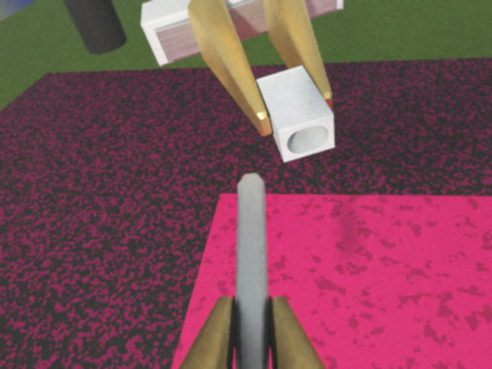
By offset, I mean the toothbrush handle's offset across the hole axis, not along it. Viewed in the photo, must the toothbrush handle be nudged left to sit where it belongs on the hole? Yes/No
No

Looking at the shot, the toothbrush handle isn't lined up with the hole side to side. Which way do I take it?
Right

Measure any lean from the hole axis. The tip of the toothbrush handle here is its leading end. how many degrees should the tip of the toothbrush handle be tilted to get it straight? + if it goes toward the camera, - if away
-3°

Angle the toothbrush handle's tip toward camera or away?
away

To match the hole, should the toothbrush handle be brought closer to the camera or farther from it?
Closer

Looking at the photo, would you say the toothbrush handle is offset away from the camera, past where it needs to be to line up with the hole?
Yes

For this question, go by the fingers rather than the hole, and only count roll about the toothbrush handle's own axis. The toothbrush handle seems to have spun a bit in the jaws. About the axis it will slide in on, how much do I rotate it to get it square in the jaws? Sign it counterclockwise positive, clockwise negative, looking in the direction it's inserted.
-11°

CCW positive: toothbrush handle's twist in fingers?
+11°

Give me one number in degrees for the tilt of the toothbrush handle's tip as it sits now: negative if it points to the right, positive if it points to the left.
-12°

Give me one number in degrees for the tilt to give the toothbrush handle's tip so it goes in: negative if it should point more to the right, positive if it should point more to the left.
+12°

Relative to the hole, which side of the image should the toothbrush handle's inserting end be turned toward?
Left
